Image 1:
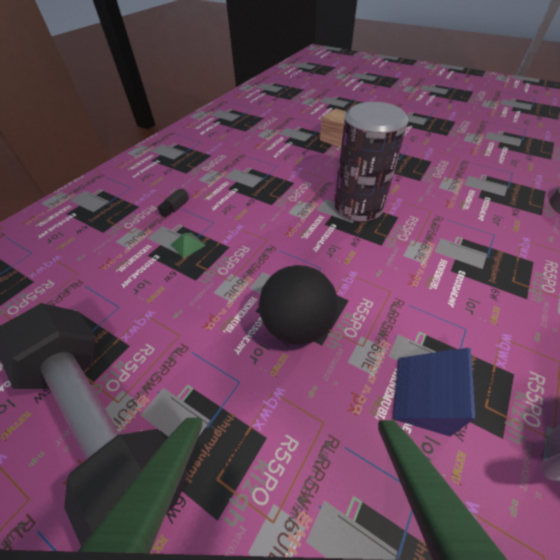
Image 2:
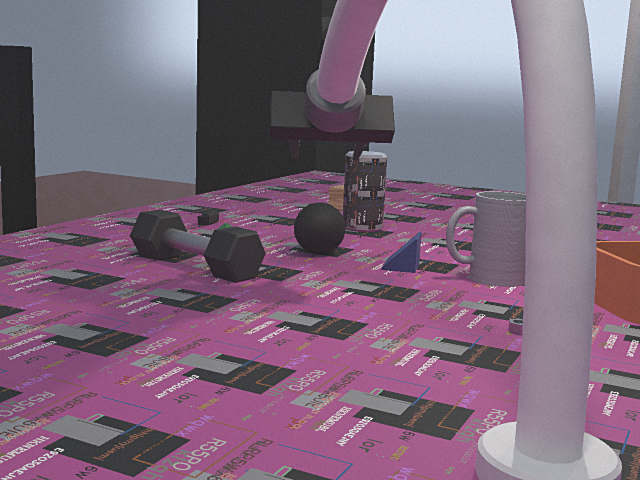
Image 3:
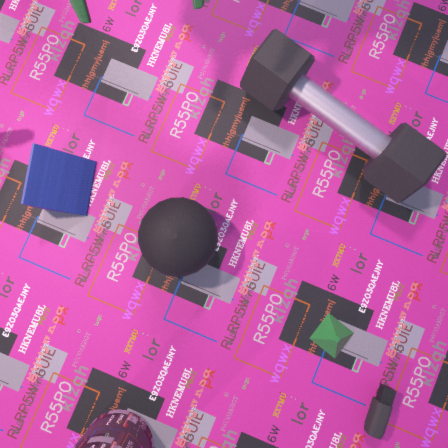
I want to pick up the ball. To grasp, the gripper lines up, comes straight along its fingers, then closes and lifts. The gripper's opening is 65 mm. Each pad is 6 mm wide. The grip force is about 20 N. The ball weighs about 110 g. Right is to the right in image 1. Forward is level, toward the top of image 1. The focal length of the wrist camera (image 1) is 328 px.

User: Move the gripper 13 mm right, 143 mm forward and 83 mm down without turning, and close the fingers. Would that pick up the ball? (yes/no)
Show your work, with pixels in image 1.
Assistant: Open fingertips: (263, 276) and (340, 276)
Their height above the table: 65 mm
Way in: clear.
The fingers overlap it by 13 mm from their tips.
They meet a corner or a slope.
That's too steep for friction to hold.
Answer: no

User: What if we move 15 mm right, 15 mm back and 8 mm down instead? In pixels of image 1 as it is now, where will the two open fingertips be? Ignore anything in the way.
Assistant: (241, 471) and (423, 475)

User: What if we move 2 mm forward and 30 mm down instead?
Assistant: (216, 438) and (362, 440)

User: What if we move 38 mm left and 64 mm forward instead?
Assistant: (147, 290) and (276, 290)

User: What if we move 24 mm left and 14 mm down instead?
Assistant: (150, 434) and (310, 436)

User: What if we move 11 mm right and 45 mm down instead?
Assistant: (244, 452) and (381, 454)

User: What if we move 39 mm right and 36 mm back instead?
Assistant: (314, 547) and (535, 553)

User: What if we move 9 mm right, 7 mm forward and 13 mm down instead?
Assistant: (233, 415) and (390, 417)

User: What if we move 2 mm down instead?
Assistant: (203, 424) and (376, 427)
